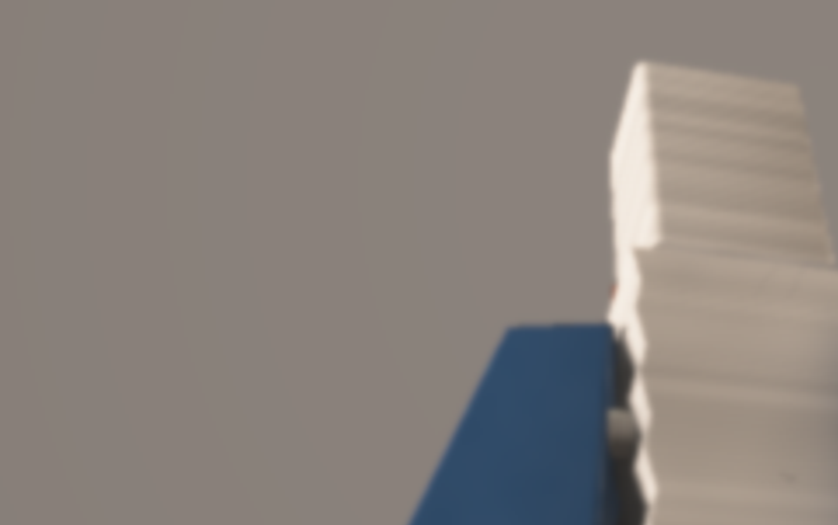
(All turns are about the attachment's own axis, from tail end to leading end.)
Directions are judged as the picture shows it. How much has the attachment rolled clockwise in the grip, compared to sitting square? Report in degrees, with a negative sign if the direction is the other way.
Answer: 16
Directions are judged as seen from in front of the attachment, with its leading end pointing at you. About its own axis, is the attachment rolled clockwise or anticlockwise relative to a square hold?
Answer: Anticlockwise
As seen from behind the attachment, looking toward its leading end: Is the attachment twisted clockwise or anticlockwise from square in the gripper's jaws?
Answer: Clockwise
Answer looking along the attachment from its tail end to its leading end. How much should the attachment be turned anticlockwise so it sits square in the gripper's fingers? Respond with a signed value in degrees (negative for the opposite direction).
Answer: 16
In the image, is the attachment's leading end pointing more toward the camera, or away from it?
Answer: Away
